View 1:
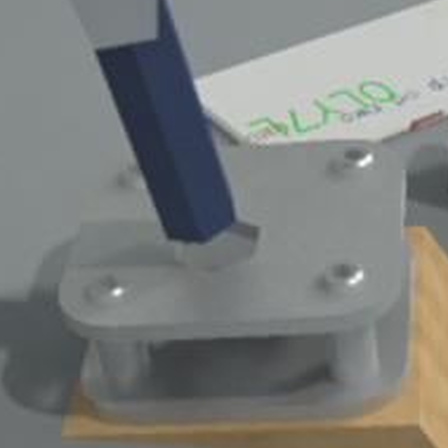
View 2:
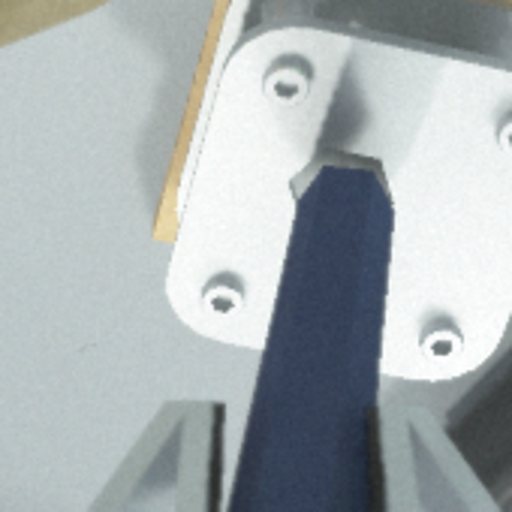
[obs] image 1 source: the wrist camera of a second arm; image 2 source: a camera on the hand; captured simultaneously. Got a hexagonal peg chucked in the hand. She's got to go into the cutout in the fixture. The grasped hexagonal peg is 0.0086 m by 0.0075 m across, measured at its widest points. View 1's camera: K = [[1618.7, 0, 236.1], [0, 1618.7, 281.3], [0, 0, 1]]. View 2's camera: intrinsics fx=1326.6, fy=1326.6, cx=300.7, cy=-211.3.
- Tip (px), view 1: [199, 216]
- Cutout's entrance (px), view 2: [341, 192]
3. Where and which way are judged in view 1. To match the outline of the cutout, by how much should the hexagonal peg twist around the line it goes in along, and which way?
Clockwise, 12.2°.
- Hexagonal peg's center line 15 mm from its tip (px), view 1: [159, 106]
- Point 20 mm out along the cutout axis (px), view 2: [350, 359]
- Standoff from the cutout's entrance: 4 mm
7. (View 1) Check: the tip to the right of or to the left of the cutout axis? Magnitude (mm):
1 mm left
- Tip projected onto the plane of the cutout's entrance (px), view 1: [205, 244]
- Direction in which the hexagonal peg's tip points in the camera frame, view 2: [0.12, -0.23, 0.96]
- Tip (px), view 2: [346, 206]
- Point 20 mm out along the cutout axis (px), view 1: [185, 77]
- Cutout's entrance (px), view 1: [216, 243]
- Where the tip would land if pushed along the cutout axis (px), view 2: [344, 181]
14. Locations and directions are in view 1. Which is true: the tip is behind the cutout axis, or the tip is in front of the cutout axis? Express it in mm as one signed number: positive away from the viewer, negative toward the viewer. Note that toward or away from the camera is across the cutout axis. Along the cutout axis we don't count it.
0
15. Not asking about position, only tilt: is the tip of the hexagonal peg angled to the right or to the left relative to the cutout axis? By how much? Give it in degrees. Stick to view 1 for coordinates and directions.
6.8° right
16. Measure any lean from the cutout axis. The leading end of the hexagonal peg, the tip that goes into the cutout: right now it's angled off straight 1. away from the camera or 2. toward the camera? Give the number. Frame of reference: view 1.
1
